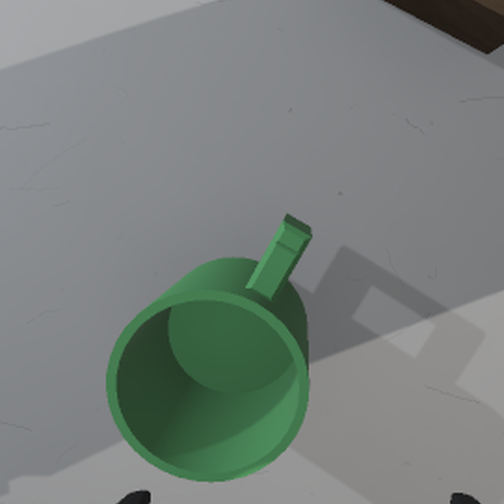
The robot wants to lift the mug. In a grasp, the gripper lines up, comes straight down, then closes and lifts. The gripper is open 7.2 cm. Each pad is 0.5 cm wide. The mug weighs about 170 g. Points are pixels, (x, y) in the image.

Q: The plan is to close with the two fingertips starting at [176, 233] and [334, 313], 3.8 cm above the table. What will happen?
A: It's held firmly, and lifts cleanly.
